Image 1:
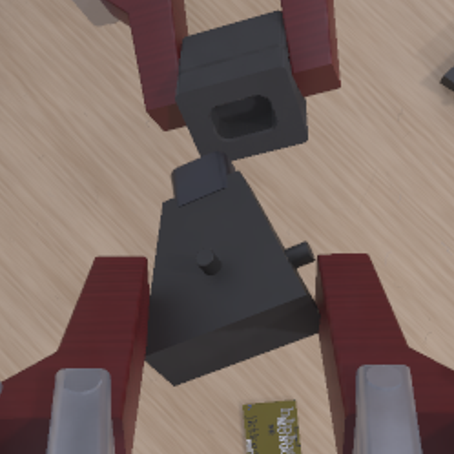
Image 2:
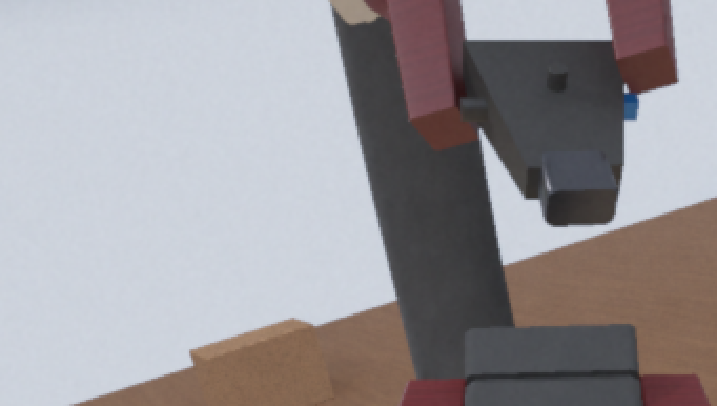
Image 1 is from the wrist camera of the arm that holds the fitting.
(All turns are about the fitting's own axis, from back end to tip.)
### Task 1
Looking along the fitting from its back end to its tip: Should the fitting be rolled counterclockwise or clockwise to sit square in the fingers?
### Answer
clockwise
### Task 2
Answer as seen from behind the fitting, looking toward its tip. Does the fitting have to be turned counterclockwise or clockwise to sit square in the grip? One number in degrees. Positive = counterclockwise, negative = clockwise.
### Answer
-23
